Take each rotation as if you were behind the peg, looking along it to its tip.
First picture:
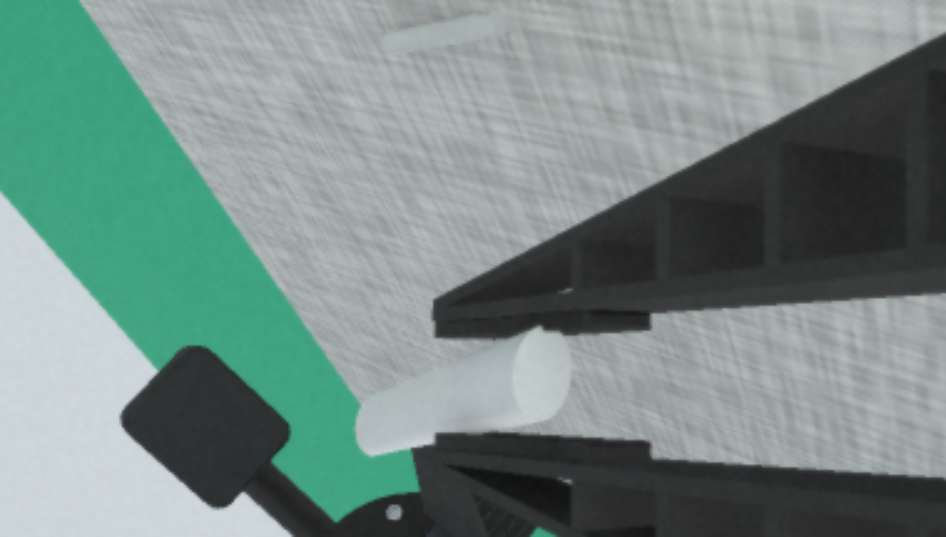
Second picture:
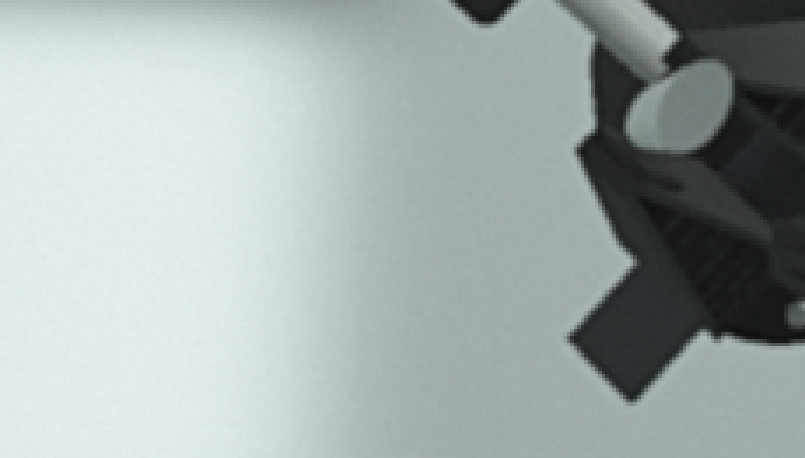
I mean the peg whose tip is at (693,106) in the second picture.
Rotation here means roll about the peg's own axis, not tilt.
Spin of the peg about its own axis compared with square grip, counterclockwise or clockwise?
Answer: Clockwise
